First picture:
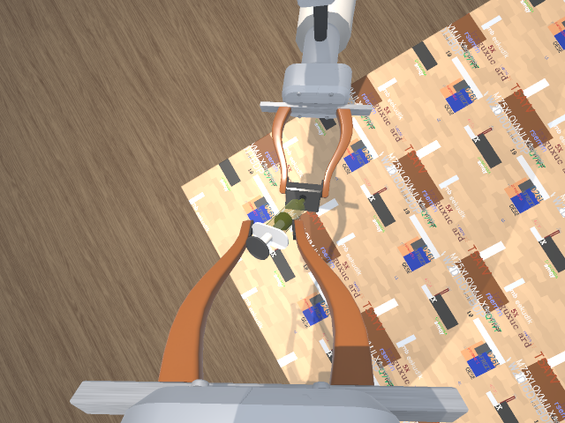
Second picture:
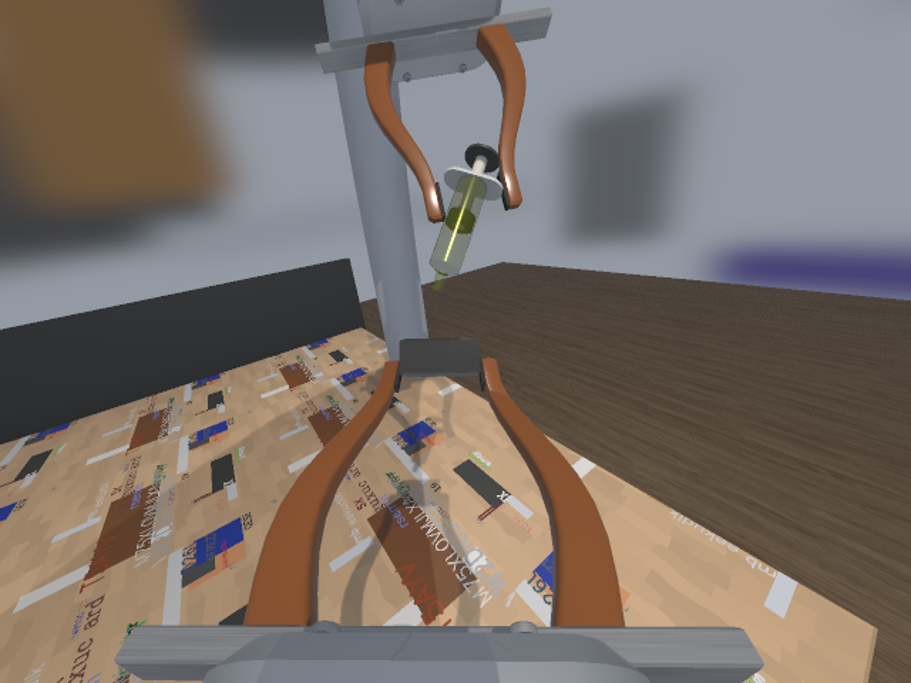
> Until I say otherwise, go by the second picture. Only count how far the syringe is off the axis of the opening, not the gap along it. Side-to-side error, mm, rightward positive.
-1 mm
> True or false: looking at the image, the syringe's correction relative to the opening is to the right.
True
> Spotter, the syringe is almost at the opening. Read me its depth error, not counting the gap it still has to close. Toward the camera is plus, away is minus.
+10 mm
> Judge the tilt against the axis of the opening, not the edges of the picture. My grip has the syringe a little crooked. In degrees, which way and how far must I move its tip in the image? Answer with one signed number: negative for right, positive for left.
-19°
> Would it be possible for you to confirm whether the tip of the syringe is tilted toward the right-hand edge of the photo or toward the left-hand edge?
It is tilted toward the left-hand edge.
